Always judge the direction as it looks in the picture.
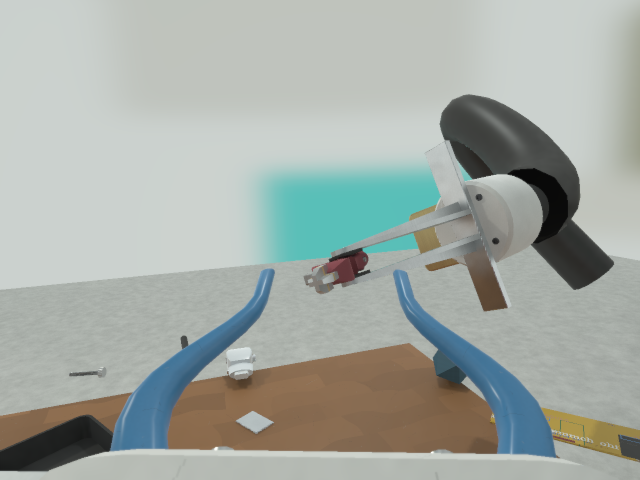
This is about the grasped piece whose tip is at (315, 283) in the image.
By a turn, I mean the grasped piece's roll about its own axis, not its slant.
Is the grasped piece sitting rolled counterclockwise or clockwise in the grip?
clockwise
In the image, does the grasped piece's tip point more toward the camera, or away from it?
toward
